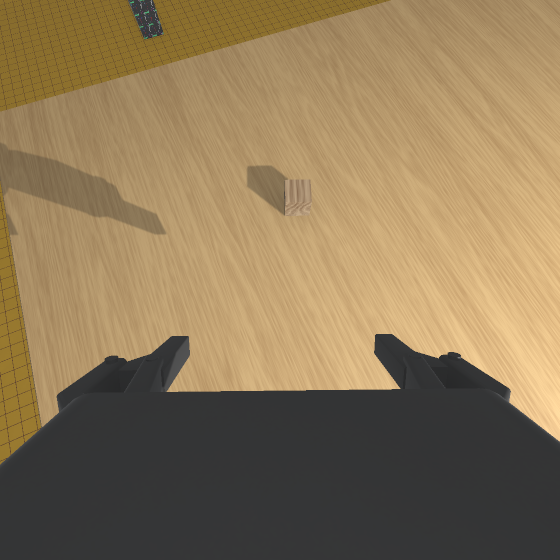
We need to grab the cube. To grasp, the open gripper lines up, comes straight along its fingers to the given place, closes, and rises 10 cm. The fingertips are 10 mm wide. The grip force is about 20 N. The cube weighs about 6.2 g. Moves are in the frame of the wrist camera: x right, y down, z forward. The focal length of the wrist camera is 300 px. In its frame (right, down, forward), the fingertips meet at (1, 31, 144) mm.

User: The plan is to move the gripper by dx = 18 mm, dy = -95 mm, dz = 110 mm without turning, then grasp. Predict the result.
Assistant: It's held firmly, and lifts cleanly.

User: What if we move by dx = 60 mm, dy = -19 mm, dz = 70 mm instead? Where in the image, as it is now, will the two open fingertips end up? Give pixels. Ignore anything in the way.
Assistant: (303, 297) and (427, 296)

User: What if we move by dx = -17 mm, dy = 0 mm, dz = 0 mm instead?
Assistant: (153, 346) and (339, 344)

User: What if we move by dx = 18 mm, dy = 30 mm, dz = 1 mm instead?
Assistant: (227, 407) and (410, 405)

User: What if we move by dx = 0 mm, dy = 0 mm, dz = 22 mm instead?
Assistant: (201, 337) and (361, 335)

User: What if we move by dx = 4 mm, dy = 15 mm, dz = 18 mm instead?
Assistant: (207, 366) and (371, 364)

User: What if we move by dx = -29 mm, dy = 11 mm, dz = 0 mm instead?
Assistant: (128, 370) and (314, 368)

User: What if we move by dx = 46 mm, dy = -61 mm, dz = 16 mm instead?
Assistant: (284, 224) and (450, 223)

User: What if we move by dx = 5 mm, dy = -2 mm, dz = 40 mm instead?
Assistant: (217, 328) and (362, 327)
